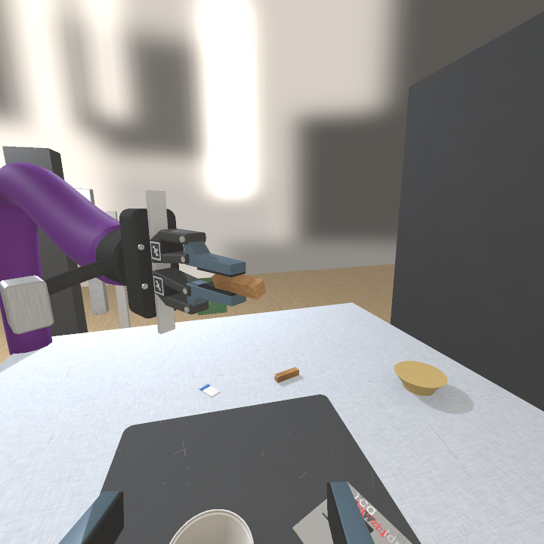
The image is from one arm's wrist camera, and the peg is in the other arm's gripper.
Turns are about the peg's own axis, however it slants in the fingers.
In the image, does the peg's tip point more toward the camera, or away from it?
toward
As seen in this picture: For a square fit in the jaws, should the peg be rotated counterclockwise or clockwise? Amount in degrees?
clockwise, 20°
